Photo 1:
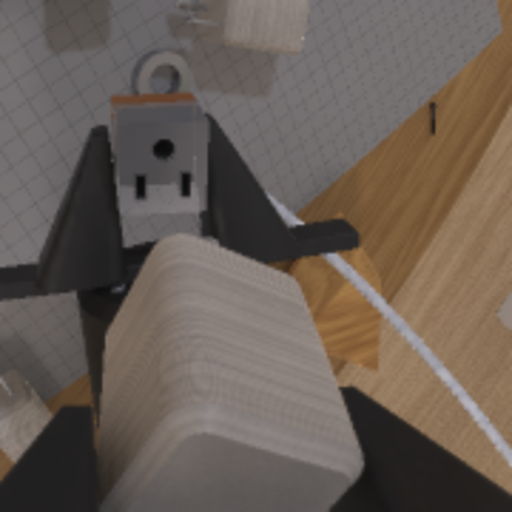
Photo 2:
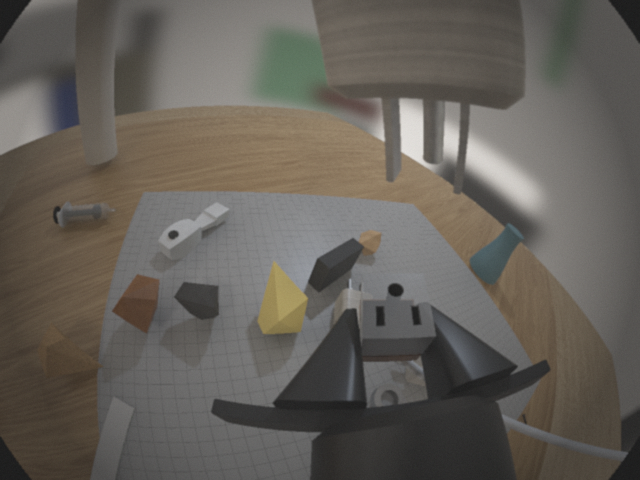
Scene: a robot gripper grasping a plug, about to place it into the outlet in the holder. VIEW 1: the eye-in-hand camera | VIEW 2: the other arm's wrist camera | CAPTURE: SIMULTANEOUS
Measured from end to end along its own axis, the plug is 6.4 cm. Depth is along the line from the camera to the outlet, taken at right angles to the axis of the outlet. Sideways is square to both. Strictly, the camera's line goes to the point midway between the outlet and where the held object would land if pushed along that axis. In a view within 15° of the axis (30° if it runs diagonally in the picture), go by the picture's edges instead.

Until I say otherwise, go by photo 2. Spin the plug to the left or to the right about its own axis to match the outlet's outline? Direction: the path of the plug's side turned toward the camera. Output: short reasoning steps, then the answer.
Across its tip, its midline runs from (397, 166) to (461, 177)
Matched to the outlet, that would run from (396, 172) to (459, 170)
So it's rolled about 25° to the left
Answer: right

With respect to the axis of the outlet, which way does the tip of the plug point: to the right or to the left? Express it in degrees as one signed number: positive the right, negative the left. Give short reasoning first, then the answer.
Tip at (429, 171)
30 mm back along its center line: (424, 22)
If it were straight, that would be at (439, 23)
The difference has a component of 15.5 px to the left
At about 5.74 px/mm, that's 15.5 / 5.74 = 2.7 mm
Its back end leans asin(2.7 / 30) = 5° that way, so its tip points to the right
Answer: 5
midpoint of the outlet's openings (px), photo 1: (163, 169)
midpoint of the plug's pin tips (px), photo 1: (194, 268)
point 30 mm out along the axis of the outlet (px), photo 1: (180, 221)
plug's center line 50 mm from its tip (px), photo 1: (219, 439)
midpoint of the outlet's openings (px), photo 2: (397, 303)
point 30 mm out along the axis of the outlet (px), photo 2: (414, 241)
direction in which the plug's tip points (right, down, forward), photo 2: [0.17, 0.76, 0.63]
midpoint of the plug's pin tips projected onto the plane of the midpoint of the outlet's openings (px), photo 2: (396, 303)
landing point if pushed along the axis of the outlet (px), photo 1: (163, 170)
